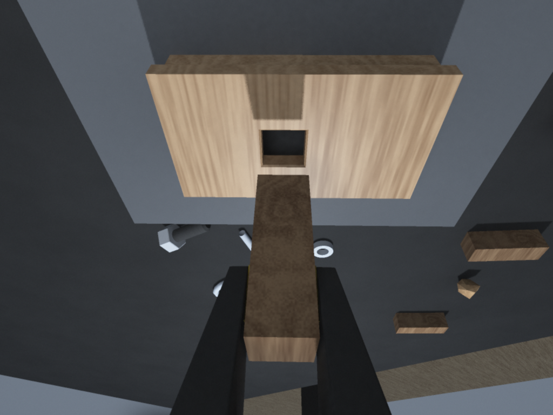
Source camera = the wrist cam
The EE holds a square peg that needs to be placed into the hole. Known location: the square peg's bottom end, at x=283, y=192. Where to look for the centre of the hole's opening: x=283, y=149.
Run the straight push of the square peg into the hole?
Yes. It's lined up and straight, so slide it straight in.
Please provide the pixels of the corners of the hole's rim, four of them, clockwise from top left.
x=260, y=131, x=306, y=131, x=304, y=166, x=262, y=165
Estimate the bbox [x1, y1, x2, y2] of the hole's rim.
[260, 131, 306, 166]
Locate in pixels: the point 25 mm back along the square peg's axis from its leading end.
x=282, y=246
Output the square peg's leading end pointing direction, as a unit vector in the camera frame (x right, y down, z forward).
[0.02, -0.74, 0.67]
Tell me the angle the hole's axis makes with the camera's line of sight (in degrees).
38.1°
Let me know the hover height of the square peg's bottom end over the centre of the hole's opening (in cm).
2.62 cm
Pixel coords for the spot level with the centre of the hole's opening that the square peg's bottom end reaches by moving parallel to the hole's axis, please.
x=283, y=149
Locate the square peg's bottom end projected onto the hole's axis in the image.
x=283, y=192
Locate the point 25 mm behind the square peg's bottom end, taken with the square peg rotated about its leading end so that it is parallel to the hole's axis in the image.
x=282, y=246
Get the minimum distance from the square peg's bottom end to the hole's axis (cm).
0.02 cm
